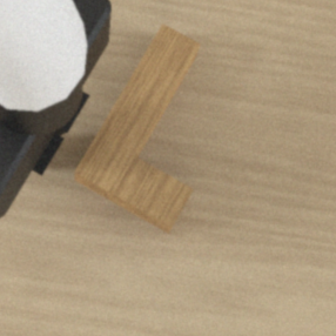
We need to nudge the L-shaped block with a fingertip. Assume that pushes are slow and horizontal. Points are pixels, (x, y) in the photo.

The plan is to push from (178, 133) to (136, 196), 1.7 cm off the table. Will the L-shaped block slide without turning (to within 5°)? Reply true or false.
false
